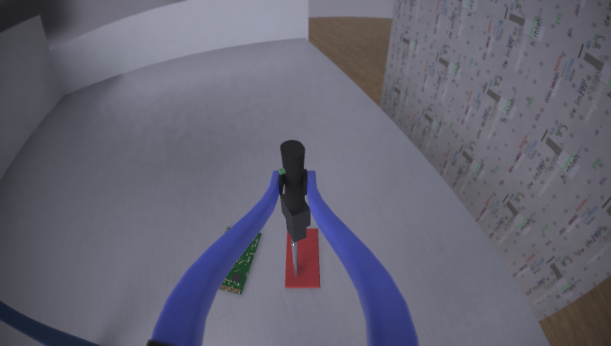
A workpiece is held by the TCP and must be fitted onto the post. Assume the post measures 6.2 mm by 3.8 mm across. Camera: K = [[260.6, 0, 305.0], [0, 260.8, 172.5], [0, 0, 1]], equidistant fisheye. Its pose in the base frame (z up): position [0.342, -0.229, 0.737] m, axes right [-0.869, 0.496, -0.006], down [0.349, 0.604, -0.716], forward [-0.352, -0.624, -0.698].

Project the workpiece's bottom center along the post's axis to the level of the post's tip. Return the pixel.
[297, 244]
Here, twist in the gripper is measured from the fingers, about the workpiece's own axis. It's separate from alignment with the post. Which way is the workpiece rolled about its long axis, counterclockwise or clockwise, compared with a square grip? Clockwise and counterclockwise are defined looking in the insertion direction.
counterclockwise
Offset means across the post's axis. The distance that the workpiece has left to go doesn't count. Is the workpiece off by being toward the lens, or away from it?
Toward the lens, 3.0 mm.
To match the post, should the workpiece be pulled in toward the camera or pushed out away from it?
Pushed out
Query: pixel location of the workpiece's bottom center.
[296, 233]
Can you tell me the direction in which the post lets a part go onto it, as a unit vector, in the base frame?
[0.00, 0.00, -1.00]
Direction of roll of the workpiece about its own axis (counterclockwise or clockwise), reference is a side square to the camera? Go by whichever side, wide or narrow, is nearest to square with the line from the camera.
counterclockwise
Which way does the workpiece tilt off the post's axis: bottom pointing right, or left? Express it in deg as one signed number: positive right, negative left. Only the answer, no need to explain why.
0
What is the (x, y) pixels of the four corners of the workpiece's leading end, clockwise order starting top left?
[286, 229], [298, 224], [306, 237], [294, 243]
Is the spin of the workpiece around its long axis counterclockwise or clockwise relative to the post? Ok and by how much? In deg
counterclockwise, 26°
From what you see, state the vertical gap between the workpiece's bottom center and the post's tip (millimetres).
13.3 mm
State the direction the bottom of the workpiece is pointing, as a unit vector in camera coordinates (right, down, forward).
[0.00, 0.72, 0.70]
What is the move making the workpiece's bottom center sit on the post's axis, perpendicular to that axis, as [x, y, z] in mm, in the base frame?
[0.5, -3.5, 0.0]
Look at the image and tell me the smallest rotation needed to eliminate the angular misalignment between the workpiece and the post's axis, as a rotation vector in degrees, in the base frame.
[0, 0, 0]
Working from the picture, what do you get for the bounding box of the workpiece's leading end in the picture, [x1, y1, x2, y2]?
[286, 224, 306, 243]
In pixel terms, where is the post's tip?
[294, 240]
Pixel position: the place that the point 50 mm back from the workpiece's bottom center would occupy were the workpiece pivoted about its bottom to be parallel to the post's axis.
[293, 174]
